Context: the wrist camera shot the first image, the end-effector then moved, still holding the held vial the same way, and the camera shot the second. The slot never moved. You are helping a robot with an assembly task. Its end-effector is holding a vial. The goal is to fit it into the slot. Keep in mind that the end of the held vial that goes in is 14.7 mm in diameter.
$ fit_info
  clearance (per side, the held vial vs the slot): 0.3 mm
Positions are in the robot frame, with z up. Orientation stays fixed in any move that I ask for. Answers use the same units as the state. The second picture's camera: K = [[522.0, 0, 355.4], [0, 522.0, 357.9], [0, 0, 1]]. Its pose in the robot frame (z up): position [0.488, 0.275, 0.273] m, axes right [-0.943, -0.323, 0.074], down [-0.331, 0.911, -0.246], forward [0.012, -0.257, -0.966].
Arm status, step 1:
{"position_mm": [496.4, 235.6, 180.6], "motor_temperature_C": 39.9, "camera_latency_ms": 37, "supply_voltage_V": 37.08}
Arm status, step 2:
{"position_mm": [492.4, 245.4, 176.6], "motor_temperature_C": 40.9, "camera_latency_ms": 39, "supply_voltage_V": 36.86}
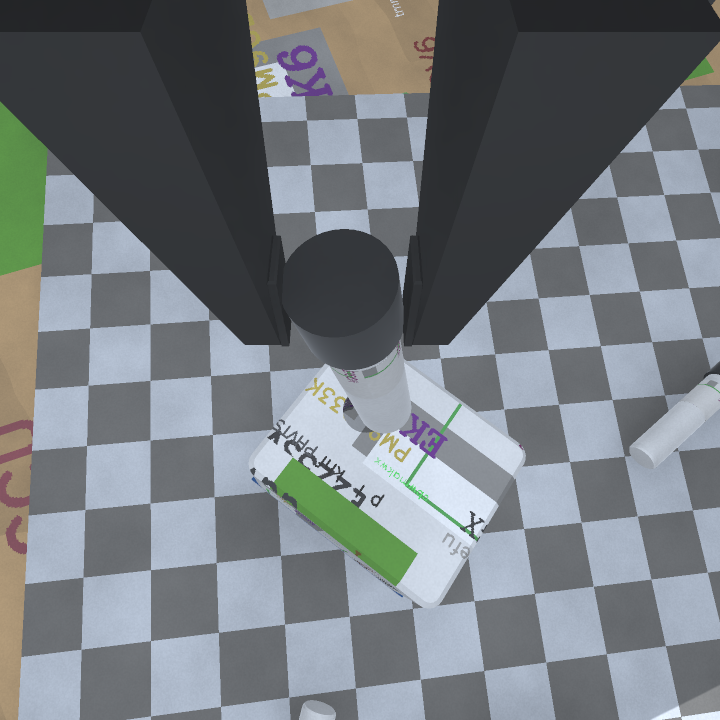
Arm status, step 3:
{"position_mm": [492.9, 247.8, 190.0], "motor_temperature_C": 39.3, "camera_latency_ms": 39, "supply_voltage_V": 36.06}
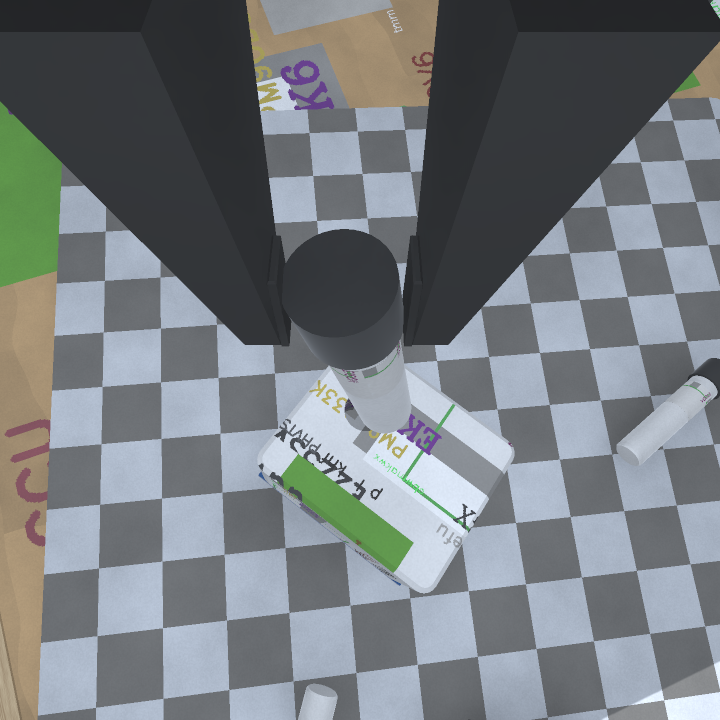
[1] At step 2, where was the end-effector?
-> [492.4, 245.4, 176.6]
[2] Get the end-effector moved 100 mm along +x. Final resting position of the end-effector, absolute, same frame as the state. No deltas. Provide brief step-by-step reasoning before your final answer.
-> Now at [492.9, 247.8, 190.0]
Move by [100.0, 0.0, 0.0]
x: 492.9 + 100.0 = 592.9
y: 247.8 + 0.0 = 247.8
z: 190.0 + 0.0 = 190.0
=> [592.9, 247.8, 190.0]
